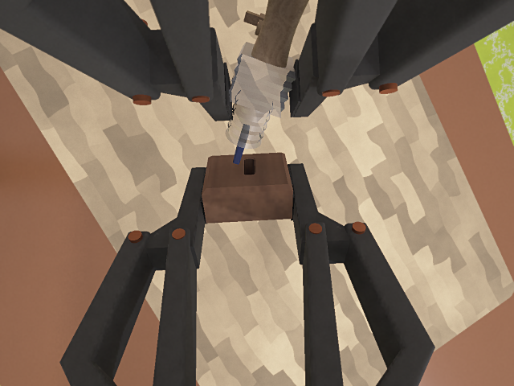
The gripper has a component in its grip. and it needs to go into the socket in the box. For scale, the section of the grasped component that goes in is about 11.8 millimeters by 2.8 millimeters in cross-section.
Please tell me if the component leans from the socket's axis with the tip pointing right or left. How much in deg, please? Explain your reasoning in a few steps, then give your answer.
Tip at (237, 157)
50 mm back along its center line: (277, 30)
If it were straight, that would be at (226, 22)
The difference has a component of 50.6 px right
At about 3.04 px/mm, that's 50.6 / 3.04 = 16.6 mm
Its rear end leans asin(16.6 / 50) = 19° that way, so its tip points left
=> 19° left
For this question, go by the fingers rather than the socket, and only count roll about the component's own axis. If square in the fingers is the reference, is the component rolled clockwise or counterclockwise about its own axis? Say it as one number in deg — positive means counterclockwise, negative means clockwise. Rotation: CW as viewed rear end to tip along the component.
-5
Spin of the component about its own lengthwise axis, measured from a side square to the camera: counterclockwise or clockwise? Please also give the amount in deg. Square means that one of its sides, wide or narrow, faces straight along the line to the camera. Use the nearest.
3° counterclockwise
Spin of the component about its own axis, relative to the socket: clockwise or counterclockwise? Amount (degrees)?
5° clockwise
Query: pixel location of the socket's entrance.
(249, 165)
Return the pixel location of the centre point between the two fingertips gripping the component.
(260, 101)
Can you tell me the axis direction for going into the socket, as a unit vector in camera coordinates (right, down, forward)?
[0.03, 0.82, 0.57]
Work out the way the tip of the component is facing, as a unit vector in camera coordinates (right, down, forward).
[-0.30, 0.79, 0.54]
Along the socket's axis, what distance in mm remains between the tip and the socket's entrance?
4.2 mm
